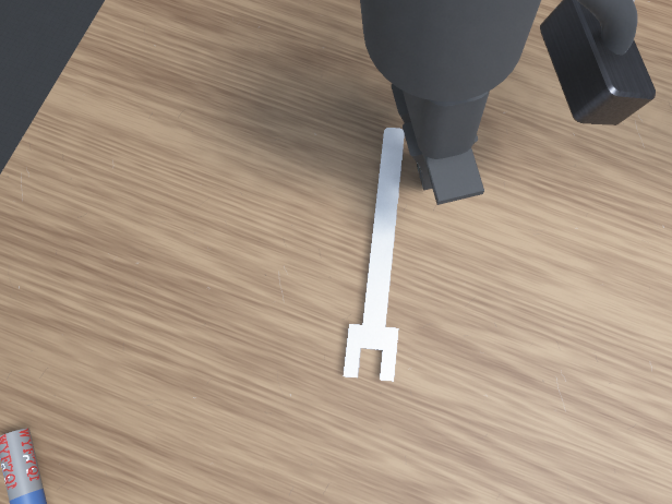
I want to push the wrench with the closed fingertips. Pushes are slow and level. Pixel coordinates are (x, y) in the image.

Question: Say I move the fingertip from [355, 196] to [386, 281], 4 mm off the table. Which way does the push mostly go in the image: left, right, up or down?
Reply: down

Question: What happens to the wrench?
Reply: It slides along with almost no turn.
